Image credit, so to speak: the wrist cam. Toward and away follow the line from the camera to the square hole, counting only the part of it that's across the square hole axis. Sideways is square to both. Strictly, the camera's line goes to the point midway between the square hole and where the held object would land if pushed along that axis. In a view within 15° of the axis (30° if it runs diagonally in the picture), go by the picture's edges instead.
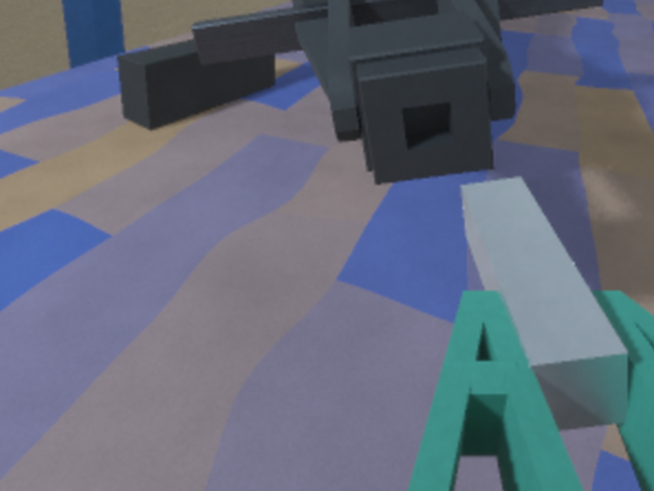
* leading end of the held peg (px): (492, 206)
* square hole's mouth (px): (428, 126)
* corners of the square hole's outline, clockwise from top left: (401, 108), (450, 101), (454, 143), (407, 150)
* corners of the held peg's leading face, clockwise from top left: (460, 185), (520, 176), (523, 227), (465, 235)
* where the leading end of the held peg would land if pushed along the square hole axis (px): (452, 109)
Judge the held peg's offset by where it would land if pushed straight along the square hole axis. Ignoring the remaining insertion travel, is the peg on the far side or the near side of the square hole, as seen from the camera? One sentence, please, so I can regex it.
It is on the near side.
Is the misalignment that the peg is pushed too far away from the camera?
No
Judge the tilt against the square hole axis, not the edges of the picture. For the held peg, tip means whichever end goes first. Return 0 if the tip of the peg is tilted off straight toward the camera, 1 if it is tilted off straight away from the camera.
1
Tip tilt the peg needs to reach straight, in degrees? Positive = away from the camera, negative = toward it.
-2°
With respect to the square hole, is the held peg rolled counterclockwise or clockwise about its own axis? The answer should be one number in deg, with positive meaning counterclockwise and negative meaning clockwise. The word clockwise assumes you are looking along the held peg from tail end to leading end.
0
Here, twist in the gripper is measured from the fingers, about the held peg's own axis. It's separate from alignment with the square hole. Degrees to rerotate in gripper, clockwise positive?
+9°
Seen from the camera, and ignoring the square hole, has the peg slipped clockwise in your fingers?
No
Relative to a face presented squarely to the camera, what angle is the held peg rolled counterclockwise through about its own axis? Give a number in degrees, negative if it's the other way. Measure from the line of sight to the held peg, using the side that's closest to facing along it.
-17
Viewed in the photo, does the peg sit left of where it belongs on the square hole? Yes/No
No
